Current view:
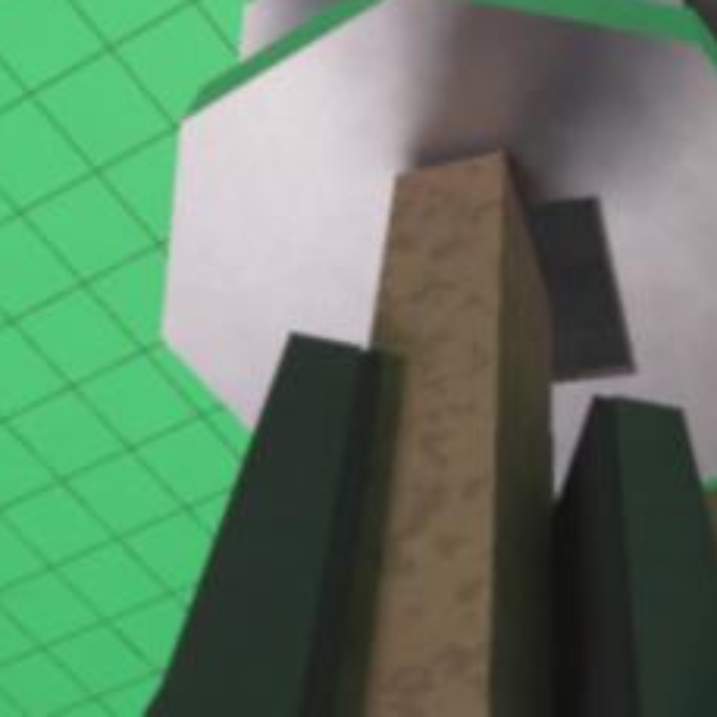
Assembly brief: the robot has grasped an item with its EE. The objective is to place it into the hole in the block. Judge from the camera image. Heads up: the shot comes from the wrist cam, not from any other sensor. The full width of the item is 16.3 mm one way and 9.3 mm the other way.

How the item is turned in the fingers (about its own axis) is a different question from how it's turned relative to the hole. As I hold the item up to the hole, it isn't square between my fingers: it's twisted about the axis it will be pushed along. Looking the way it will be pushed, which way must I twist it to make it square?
Clockwise
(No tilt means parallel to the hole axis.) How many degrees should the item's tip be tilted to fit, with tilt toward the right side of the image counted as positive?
3°
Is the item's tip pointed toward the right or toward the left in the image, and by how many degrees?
Toward the left, 3°
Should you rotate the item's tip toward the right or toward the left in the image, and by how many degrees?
Toward the right, 3°
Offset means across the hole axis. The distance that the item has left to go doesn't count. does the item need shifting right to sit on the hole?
yes
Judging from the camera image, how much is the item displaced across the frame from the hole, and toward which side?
6.8 mm toward the left
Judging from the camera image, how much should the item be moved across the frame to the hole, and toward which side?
6.8 mm toward the right
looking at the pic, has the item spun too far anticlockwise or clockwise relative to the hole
anticlockwise
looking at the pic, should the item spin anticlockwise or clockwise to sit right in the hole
clockwise
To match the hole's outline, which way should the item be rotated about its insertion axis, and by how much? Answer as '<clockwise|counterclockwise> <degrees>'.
clockwise 3
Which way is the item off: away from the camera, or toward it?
toward
